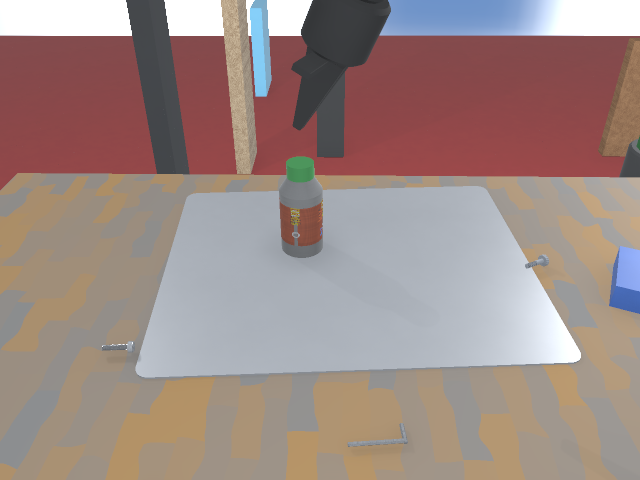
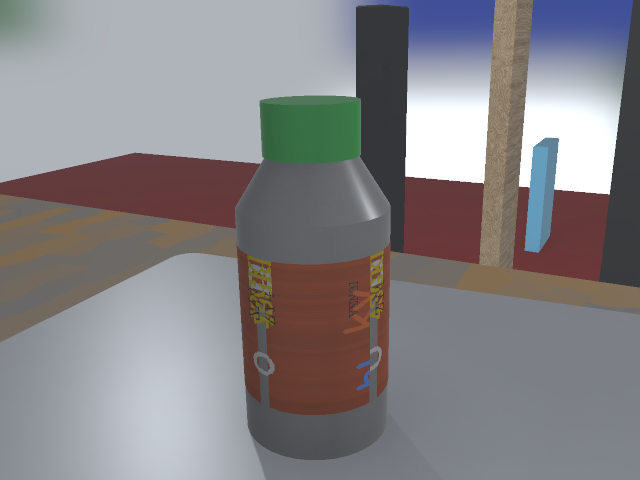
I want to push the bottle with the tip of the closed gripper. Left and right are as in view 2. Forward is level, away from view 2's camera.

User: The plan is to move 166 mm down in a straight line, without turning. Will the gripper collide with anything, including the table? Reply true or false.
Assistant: true
